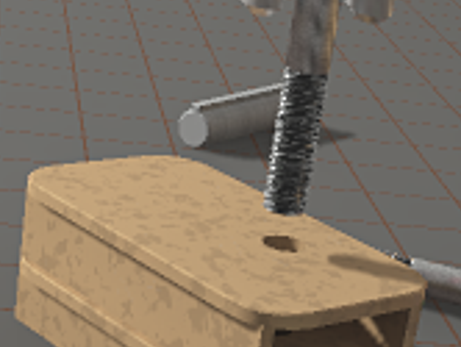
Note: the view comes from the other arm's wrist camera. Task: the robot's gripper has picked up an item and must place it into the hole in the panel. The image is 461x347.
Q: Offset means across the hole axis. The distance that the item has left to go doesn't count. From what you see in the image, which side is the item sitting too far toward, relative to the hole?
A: The left
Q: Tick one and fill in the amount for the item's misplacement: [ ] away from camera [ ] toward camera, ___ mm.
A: Toward camera, 3 mm
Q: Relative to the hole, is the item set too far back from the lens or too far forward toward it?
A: Too far forward toward the lens, 3 mm.
